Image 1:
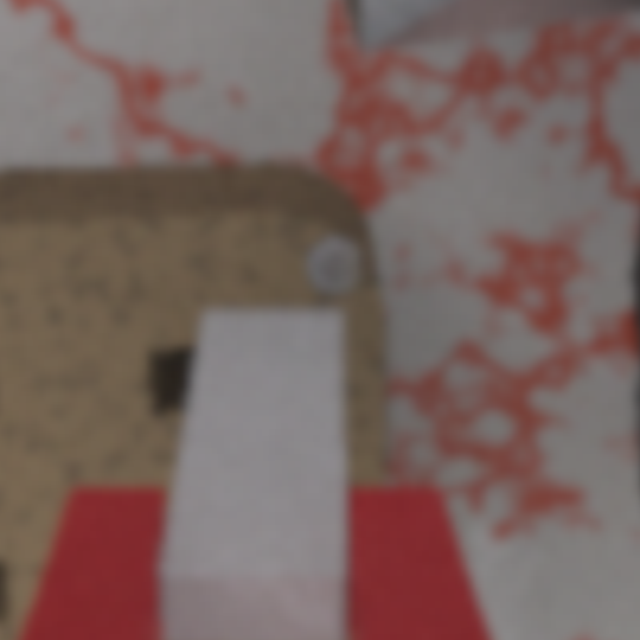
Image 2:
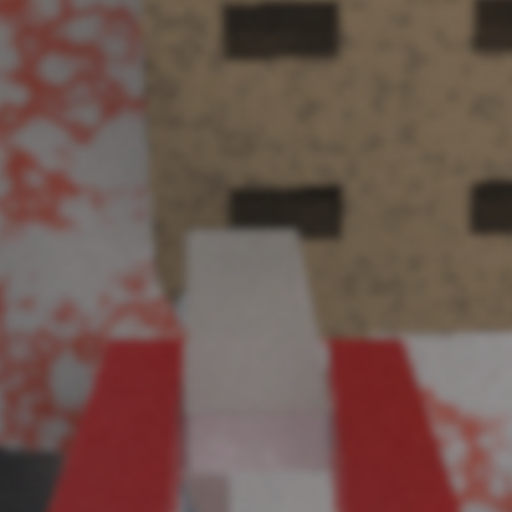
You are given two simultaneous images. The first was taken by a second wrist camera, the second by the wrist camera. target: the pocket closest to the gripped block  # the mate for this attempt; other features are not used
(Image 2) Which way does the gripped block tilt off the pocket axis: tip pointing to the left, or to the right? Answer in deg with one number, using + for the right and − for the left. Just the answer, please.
-1
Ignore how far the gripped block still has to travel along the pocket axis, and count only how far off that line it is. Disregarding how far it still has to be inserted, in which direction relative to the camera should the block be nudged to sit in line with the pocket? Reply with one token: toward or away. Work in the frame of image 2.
toward
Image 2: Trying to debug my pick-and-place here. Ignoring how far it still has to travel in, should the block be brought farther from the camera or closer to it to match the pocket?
Closer
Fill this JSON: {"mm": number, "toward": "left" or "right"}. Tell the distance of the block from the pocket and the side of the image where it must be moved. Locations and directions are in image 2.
{"mm": 6.0, "toward": "right"}
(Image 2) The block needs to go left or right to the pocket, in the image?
Right
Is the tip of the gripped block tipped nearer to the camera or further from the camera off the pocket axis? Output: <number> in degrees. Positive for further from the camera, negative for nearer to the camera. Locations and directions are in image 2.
1
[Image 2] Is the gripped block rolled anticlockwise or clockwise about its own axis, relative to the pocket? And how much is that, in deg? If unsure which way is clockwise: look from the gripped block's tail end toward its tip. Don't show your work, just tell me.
2° clockwise
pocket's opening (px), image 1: [219, 379]
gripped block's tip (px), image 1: [273, 339]
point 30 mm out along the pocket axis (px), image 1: [212, 480]
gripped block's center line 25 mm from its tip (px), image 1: [266, 425]
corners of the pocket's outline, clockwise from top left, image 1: [146, 347], [290, 344], [292, 411], [149, 414]
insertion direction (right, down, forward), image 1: [0.01, -0.38, 0.93]
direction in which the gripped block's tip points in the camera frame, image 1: [0.03, -0.40, 0.92]
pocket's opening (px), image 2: [285, 213]
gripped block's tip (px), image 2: [242, 254]
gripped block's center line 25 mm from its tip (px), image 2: [247, 313]
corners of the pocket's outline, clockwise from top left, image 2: [226, 187], [342, 184], [343, 239], [228, 242]
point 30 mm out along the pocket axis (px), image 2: [291, 285]
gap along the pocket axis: 1.9 mm
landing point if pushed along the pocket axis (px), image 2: [242, 250]
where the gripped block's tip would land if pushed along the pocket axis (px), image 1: [273, 334]
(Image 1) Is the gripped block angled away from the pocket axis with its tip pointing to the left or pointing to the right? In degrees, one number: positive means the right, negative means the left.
1
